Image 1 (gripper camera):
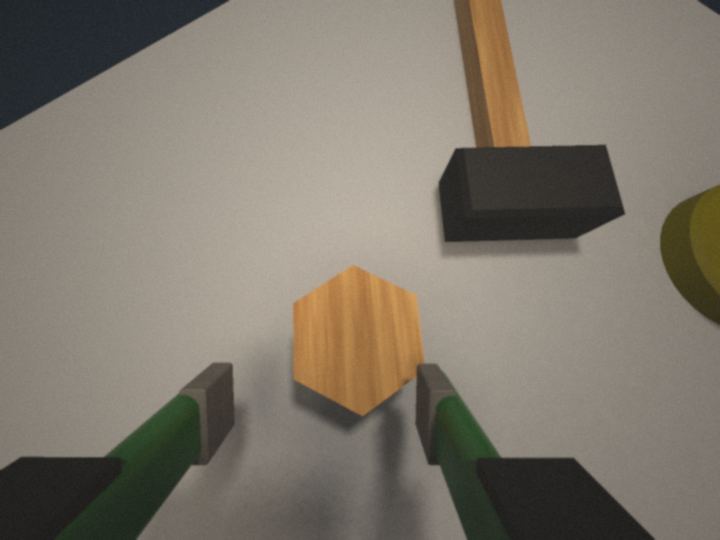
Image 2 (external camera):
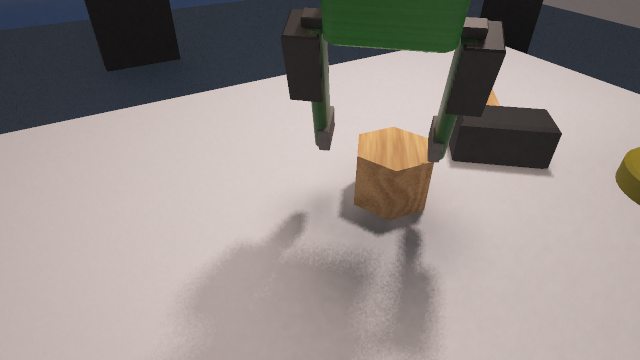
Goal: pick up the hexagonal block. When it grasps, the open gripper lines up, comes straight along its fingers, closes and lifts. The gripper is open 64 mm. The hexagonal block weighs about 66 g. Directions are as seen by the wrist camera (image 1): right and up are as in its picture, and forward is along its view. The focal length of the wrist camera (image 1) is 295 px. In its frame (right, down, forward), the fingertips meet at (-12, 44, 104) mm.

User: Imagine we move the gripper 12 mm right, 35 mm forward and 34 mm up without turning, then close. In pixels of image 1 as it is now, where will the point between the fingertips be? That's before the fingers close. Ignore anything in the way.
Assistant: (358, 290)

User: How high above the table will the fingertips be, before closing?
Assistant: 33 mm

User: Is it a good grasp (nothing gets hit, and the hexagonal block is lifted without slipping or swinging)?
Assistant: Yes.

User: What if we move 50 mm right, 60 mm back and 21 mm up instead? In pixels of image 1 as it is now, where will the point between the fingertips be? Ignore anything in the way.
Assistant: (609, 423)

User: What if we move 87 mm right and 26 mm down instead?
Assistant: (570, 466)

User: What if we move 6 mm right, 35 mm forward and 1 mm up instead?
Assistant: (346, 362)

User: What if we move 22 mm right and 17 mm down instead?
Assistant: (386, 443)

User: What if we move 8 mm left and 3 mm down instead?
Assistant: (302, 401)

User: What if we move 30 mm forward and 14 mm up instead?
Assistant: (332, 335)
